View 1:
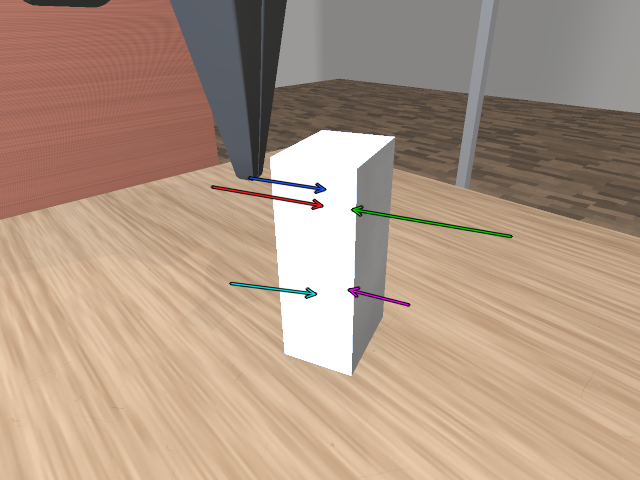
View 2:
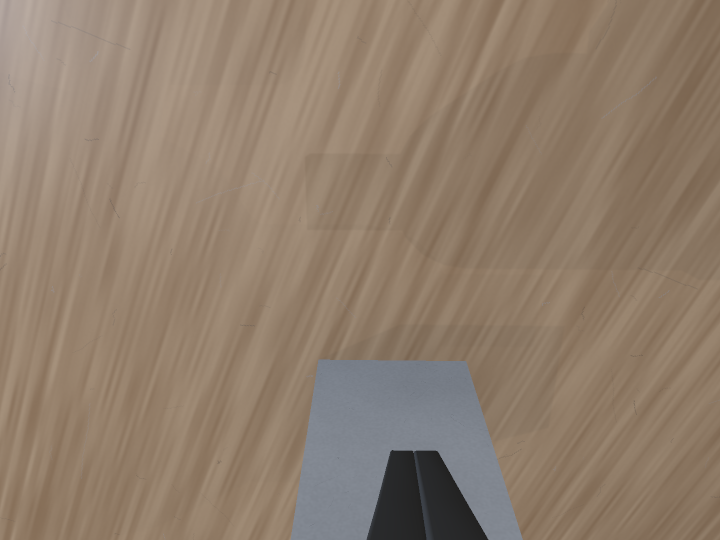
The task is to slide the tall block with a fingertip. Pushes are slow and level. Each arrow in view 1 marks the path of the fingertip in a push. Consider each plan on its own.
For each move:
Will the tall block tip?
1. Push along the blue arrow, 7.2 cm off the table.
Yes.
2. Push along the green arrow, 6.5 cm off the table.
Yes.
